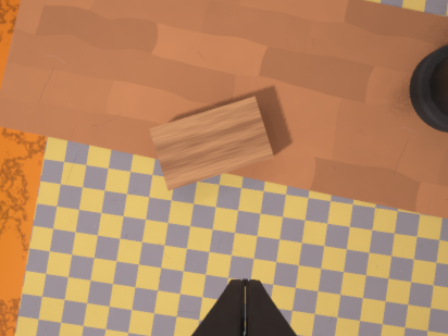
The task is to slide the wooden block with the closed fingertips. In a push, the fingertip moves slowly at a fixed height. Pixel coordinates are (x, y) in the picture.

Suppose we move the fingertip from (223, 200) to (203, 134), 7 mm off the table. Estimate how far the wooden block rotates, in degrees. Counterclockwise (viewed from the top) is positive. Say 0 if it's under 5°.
-27
